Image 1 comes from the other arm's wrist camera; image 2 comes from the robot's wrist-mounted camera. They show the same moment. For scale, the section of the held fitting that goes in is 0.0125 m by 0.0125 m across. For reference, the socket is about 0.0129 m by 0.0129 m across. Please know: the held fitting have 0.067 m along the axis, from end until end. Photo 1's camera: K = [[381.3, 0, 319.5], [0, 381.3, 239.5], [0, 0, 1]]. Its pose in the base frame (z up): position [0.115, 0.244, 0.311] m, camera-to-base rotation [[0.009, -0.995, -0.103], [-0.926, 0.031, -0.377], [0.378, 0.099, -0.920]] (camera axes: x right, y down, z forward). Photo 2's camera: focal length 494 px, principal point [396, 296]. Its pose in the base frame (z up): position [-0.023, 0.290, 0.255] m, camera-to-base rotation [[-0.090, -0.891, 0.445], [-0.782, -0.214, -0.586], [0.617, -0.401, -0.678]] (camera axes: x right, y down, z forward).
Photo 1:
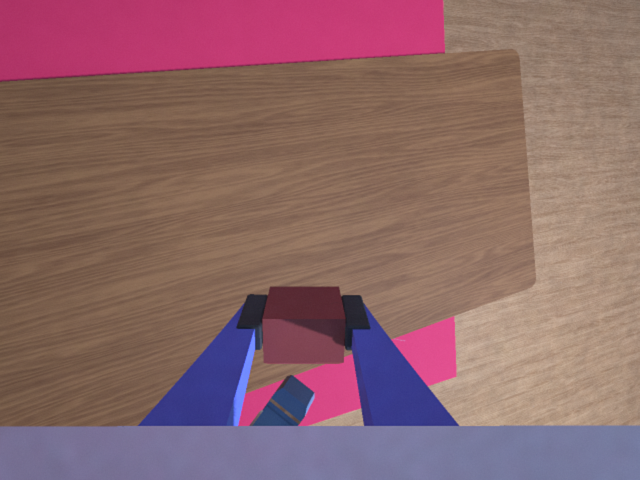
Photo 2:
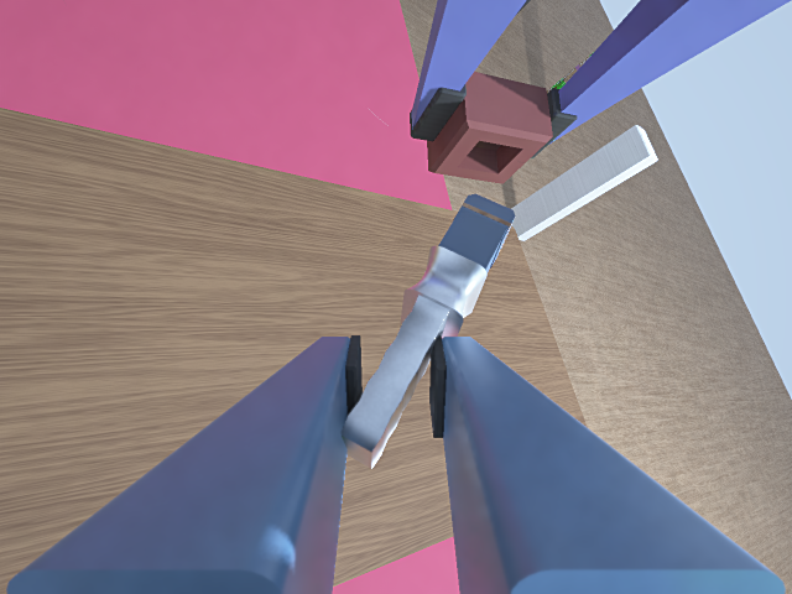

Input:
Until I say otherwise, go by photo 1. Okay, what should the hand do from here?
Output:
Tilt the held fitting's back end 31.8 deg right, pivoting on its tip. Roll it 18.7 deg clockwise, as seen from its back end. Shift the held fitting 2 mm right and 1 mm farther from the camera. Then slide it straight in.
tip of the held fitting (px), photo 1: [299, 390]
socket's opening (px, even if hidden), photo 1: [304, 345]
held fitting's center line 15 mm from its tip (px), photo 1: [276, 421]
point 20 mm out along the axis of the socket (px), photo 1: [304, 395]
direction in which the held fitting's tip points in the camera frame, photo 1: [0.54, -0.81, -0.21]
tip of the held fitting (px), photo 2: [490, 214]
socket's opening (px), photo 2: [489, 158]
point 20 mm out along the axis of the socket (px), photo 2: [495, 226]
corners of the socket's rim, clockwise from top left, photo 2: [479, 140], [523, 148], [498, 174], [457, 167]
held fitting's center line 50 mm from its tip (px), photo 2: [398, 379]
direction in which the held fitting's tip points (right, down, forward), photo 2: [0.47, -0.77, 0.42]
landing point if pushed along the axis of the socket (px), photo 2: [484, 155]
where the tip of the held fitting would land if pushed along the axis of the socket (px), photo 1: [299, 346]
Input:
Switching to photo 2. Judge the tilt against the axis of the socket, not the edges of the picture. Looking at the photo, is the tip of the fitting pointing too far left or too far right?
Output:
It's pointing too far right.
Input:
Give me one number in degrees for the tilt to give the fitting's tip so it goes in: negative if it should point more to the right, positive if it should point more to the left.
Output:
+26.3°
